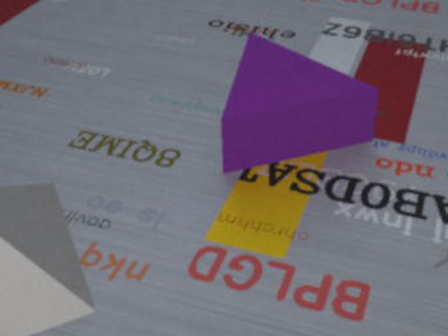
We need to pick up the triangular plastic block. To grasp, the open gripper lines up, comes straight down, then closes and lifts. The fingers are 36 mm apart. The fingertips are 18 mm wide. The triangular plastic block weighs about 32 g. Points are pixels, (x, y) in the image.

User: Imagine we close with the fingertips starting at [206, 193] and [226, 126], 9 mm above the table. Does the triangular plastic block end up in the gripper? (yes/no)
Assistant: no
